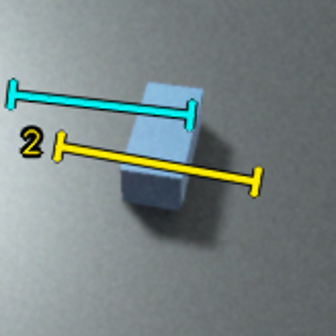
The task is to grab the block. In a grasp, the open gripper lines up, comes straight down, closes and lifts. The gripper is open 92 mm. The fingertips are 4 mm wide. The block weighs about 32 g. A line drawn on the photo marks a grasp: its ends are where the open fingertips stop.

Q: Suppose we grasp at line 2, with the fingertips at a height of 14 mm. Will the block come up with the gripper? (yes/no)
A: yes
